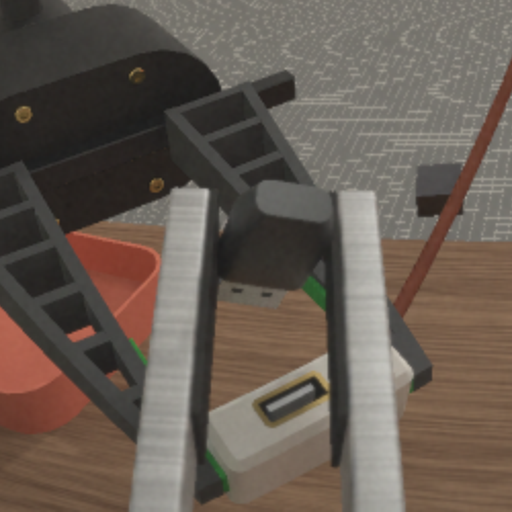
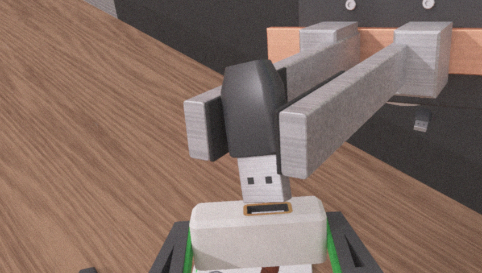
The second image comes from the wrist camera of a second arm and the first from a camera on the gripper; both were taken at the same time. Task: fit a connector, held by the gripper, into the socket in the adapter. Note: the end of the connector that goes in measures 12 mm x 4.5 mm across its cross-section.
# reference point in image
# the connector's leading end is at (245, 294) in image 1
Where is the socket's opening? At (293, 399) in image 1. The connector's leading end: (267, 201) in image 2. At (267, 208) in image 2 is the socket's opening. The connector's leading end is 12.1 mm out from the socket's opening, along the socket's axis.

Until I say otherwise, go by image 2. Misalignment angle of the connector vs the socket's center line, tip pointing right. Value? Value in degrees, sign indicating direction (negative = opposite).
5
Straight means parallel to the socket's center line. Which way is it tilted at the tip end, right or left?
right
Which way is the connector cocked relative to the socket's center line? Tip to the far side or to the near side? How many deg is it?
Near side, 18 degrees
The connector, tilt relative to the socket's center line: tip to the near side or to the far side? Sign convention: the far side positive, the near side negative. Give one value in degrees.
-18
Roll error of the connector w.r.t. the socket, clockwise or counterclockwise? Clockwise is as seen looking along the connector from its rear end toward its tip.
Clockwise
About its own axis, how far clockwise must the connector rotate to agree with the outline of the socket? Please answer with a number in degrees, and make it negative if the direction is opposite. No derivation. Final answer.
-32
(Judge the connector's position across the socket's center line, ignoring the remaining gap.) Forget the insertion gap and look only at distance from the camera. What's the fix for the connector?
Move it away from the camera.
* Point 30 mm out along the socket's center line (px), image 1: (299, 301)
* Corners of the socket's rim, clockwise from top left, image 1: (257, 404), (314, 375), (329, 393), (271, 423)
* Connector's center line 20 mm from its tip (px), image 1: (271, 245)
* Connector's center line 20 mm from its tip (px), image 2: (256, 122)
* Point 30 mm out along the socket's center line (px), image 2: (262, 112)
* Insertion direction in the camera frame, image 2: [0.07, 0.94, 0.34]
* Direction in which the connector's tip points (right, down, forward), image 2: [0.14, 0.99, 0.03]
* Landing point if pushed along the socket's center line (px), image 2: (269, 242)
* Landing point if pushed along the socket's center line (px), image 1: (246, 332)
